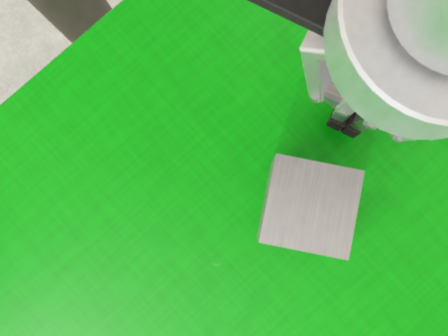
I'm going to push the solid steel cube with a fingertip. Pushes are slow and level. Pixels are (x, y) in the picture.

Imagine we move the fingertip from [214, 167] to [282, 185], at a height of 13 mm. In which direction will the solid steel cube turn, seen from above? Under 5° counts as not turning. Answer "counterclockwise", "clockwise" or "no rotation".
clockwise

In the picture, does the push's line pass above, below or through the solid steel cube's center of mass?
Above it
